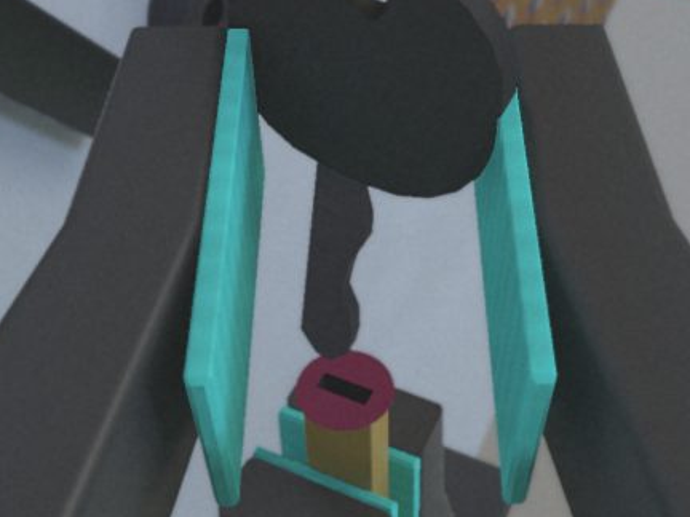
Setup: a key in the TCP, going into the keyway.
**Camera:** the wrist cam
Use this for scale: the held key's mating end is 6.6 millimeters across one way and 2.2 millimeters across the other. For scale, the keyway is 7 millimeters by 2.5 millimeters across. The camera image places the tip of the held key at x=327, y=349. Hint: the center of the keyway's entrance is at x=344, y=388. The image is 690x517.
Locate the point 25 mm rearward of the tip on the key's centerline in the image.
x=345, y=211
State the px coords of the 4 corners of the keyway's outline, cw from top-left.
x=324, y=372, x=374, y=390, x=365, y=405, x=315, y=386
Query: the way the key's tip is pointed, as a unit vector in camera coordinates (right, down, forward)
[-0.10, 0.75, 0.66]
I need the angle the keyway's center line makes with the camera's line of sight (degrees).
38.7
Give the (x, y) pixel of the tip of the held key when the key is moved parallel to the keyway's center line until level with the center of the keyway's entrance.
x=331, y=412
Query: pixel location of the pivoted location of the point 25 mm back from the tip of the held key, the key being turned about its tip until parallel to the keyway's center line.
x=319, y=188
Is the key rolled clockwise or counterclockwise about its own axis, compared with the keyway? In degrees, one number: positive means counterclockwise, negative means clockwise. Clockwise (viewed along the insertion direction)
-2.3
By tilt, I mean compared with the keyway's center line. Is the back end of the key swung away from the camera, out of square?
No
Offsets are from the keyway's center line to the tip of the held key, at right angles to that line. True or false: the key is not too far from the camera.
True
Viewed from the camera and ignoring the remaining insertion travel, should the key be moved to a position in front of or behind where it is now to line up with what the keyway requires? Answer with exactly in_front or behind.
behind
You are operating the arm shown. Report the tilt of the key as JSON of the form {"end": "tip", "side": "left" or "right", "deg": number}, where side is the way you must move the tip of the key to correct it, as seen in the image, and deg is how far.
{"end": "tip", "side": "right", "deg": 6.0}
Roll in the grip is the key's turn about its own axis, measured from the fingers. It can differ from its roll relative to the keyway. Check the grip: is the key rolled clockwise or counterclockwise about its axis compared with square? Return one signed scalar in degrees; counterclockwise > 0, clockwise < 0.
-28.1
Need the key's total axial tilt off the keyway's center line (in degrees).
9.9
